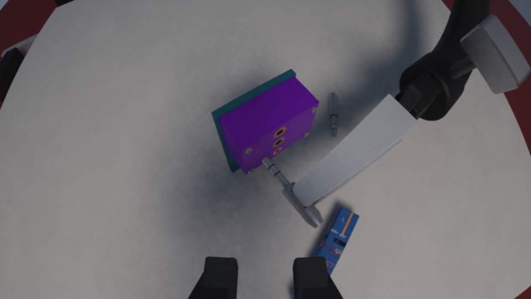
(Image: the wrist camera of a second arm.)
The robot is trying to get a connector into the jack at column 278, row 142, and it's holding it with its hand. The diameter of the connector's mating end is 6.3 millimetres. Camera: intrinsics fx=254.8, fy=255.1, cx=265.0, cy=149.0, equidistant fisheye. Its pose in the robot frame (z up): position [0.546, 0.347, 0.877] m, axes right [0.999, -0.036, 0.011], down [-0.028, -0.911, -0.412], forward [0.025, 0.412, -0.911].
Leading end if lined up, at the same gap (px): (283, 148)
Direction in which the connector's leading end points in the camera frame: [-0.60, -0.71, 0.37]
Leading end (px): (264, 158)
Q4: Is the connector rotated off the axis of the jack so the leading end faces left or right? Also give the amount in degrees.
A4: Left, 2°
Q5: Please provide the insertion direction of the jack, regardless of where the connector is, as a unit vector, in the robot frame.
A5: [-0.55, 0.84, 0.00]
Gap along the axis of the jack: 6.6 mm
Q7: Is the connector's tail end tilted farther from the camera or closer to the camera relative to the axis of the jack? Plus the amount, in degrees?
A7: Closer, 2°
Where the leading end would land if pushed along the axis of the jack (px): (259, 151)
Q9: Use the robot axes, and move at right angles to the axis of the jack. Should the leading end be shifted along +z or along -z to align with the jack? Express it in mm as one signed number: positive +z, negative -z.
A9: -5.3
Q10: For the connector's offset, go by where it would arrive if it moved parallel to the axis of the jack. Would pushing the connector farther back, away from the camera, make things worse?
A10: No
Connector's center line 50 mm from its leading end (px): (305, 207)
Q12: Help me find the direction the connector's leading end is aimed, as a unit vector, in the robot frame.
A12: [-0.57, 0.82, -0.05]
